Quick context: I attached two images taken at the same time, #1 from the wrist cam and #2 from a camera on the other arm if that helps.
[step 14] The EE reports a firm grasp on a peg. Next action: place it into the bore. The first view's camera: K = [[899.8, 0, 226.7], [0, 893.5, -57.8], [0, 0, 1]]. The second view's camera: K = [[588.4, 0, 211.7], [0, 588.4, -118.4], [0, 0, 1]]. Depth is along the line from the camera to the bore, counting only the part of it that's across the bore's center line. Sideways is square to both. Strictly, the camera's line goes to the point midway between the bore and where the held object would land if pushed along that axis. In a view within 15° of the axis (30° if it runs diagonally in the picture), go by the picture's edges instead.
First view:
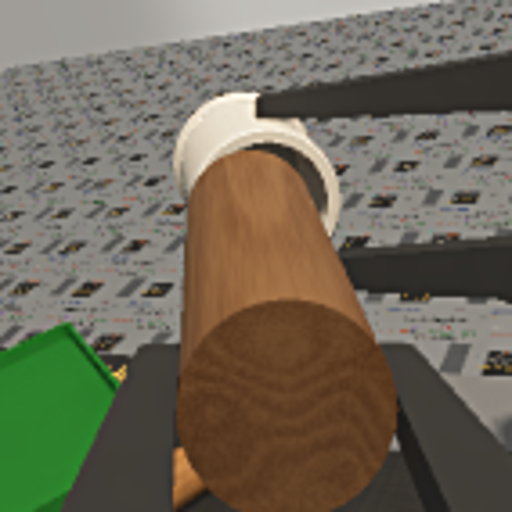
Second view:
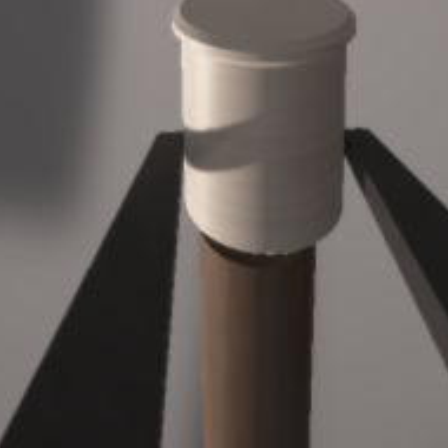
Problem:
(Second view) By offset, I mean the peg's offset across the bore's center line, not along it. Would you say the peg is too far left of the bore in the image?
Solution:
Yes
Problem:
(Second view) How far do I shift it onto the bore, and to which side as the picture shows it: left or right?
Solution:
1.1 mm to the right
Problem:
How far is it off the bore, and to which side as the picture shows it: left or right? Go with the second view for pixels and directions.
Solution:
1.1 mm to the left
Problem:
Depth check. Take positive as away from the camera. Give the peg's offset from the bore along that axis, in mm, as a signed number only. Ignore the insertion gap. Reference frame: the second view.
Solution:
+4.3
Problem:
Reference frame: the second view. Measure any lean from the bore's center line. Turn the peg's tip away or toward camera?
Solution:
away
